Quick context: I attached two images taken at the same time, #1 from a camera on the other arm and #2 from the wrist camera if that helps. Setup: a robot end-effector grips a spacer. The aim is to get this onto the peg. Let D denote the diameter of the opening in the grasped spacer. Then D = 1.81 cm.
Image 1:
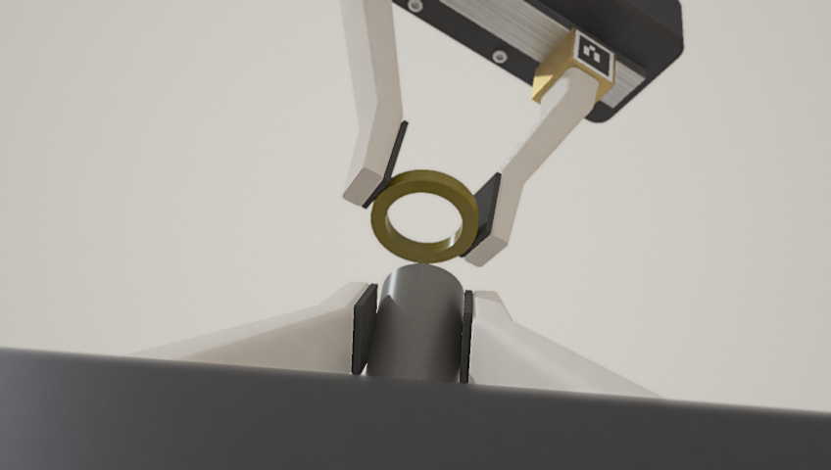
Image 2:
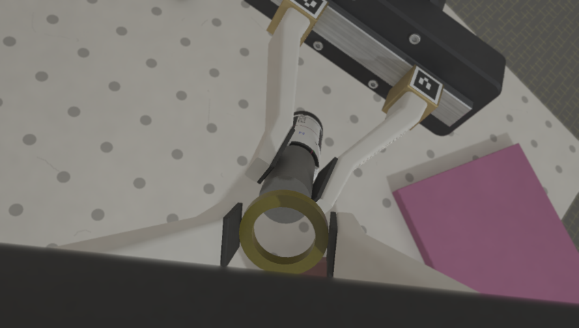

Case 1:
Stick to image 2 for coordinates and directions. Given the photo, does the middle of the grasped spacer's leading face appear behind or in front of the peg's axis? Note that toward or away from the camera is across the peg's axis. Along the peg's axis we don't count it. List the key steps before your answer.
Image 2: leading end at (284, 229), peg at (284, 200)
Image 1: leading end at (423, 224), peg at (423, 294)
Let g be the gap along the axis, d the offset away from image 2's camera, and s the offset to the right in image 2
s ≈ 2.2 mm
In image 2 it looks 8.3 mm out along the axis: 0.42 g + 0.91 d - 0.02 s = 8.3
In image 1 it looks 16.2 mm out along the axis: 0.7 g - 0.69 d + 0.2 s = 16.2
Solving: g = 21.7 mm, d = -0.8 mm
Answer: in front
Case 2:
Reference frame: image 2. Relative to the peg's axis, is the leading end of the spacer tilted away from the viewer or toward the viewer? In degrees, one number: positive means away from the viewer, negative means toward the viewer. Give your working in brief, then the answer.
If it were straight, the spacer would be seen about 28° from end-on
It's seen about 28° from end-on
Its rear end leans 28 - 28 = 0°
Answer: 0
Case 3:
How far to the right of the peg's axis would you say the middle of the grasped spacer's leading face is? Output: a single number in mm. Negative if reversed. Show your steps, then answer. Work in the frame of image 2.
Leading end at (284, 229), peg at (284, 200)
Gap along the axis ≈ 21.8 mm
Pushed straight on, it lands at (291, 199)
Its miss has a component of 6.7 px to the right
Scale that way ≈ 3.0 px/mm
Offset = 6.7 / 3.0 = 2.2 mm
Answer: 2.2
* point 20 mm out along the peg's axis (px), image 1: (430, 234)
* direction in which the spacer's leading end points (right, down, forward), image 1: [-0.10, 0.63, -0.77]
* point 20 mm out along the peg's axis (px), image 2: (277, 227)
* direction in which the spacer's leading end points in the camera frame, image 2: [0.09, -0.33, 0.94]
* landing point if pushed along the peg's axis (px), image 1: (414, 288)
